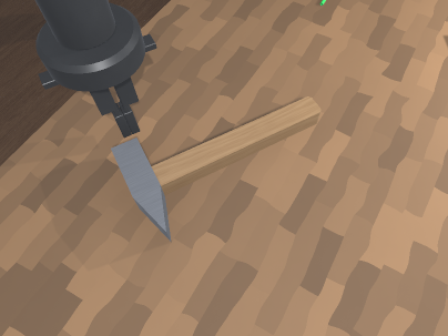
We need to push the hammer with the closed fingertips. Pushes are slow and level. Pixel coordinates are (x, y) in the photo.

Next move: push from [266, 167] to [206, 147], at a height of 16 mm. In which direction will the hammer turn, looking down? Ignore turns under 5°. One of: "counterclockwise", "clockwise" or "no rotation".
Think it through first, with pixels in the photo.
In the photo, it goes mostly left.
The center of mass is at [153, 178].
The push's line passes above the center of mass.
Pushing left, above the center of mass, turns it counterclockwise.
Answer: counterclockwise
